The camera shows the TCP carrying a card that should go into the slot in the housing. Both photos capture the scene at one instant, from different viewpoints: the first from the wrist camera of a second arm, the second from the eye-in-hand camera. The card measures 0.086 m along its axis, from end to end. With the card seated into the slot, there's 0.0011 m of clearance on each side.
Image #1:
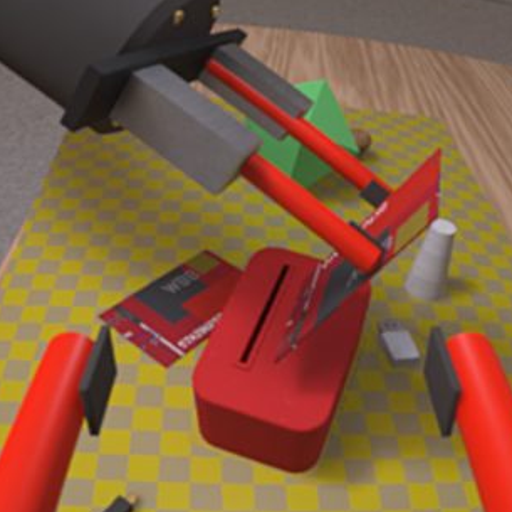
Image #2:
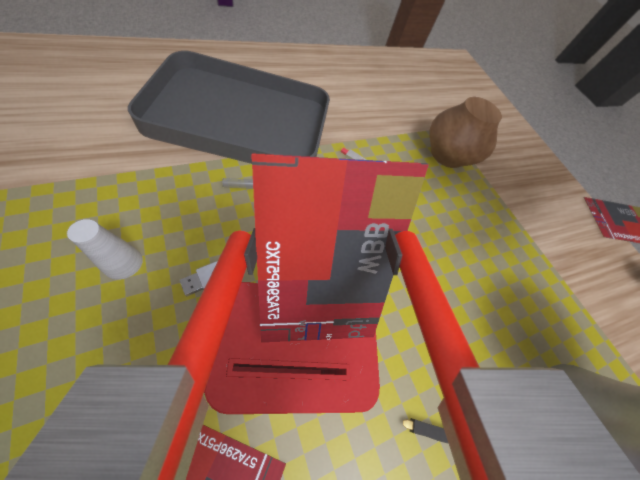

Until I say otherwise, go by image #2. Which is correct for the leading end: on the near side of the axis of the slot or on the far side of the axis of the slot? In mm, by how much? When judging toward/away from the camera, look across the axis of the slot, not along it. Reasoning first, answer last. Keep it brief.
Image #2: leading end at [319, 339], slot at [293, 369]
Image #1: leading end at [290, 319], slot at [266, 310]
Let g be the gap along the axis, d the offset away from image #2's camera, and s the offset downward in image #2
s ≈ -10.7 mm
In image #2 it looks 12.4 mm out along the axis: 0.29 g + 0.95 d + 0.12 s = 12.4
In image #1 it looks -3.2 mm out along the axis: 0.6 g - 0.8 d + 0.07 s = -3.2
Solving: g = 10.7 mm, d = 11.1 mm
So: far side, 11.1 mm
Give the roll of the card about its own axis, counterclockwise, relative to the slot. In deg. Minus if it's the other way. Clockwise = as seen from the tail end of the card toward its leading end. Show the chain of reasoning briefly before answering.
Across its leading end, its midline runs from [264, 341] to [370, 336]
Matched to the slot, that would run from [264, 340] to [371, 337]
So it's rolled about 1° counterclockwise
So: 1
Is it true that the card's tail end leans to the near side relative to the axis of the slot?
yes
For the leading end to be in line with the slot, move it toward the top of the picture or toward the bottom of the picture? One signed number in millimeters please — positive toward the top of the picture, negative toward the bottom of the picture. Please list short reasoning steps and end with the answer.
Leading end at [319, 339], slot at [293, 369]
Gap along the axis ≈ 10.7 mm
Pushed straight in, it lands at [311, 341]
Its miss has a component of 23.6 px toward the top of the picture
Scale that way ≈ 2.2 px/mm
Offset = 23.6 / 2.2 = 10.7 mm
So: -10.7
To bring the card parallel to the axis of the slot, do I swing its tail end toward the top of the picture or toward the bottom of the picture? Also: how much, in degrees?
down, 32°
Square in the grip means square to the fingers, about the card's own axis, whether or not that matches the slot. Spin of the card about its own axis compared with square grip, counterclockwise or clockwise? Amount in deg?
counterclockwise, 7°
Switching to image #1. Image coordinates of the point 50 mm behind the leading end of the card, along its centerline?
[370, 243]
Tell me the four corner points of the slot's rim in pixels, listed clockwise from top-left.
[284, 263], [290, 265], [245, 363], [238, 361]
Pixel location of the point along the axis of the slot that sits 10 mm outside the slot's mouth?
[266, 296]
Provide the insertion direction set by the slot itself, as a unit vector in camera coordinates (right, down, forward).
[-0.02, 0.55, 0.84]
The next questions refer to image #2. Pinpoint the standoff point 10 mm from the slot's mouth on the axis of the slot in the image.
[300, 369]
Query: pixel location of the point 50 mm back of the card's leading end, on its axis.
[330, 255]
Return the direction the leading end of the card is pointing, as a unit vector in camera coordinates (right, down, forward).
[-0.09, 0.83, 0.55]
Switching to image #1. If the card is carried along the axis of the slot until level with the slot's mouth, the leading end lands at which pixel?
[288, 334]
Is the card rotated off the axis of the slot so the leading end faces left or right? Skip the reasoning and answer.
left
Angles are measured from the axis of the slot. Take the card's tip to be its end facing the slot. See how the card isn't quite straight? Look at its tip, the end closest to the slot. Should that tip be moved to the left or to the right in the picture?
Right
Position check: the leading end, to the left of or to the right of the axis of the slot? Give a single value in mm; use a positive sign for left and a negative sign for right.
-10.1
